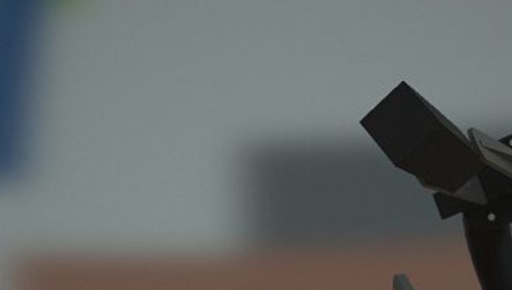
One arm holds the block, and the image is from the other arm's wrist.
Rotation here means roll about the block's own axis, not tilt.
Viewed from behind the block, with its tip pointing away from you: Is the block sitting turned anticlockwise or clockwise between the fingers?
Clockwise
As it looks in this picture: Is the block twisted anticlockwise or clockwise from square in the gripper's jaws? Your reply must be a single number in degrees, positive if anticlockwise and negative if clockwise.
17.7
